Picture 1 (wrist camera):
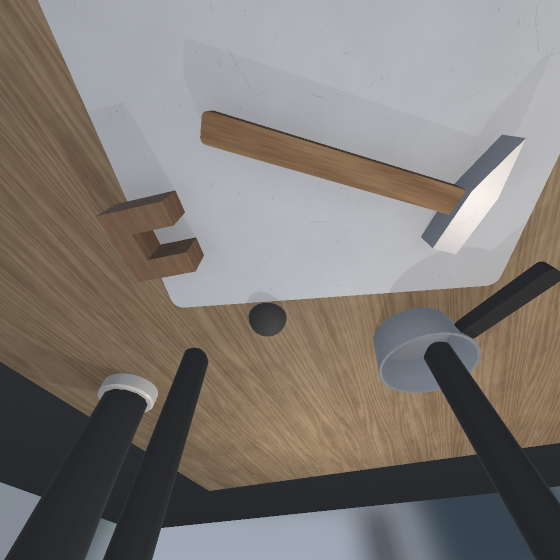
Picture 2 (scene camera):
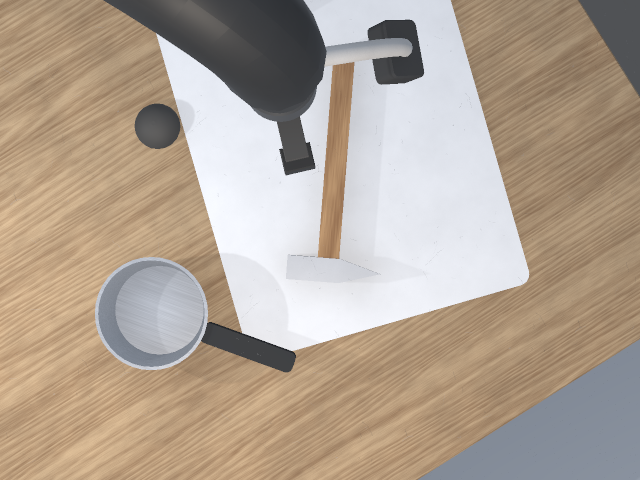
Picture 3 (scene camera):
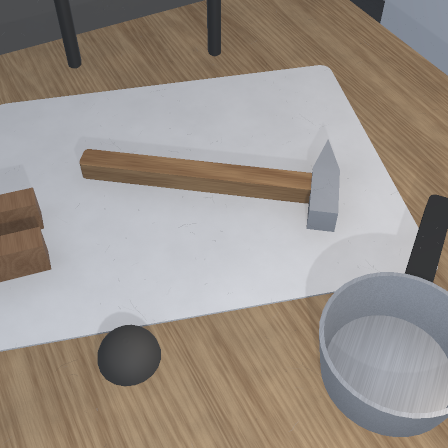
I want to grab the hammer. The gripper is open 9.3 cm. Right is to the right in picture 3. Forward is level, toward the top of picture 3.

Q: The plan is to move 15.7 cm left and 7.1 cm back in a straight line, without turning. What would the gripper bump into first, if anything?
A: Nothing
